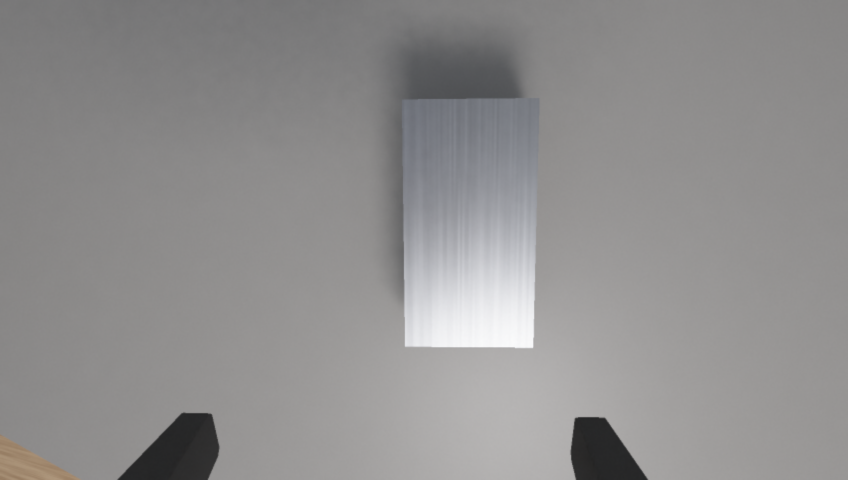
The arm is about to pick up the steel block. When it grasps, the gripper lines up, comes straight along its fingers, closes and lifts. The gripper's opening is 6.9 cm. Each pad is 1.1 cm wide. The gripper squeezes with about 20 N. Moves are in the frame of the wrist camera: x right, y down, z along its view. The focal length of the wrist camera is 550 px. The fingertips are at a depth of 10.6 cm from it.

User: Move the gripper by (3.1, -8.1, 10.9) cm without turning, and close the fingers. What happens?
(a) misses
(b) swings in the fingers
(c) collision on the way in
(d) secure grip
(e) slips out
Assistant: b

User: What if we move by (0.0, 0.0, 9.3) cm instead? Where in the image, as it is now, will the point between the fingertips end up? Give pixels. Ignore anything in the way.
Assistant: (407, 343)
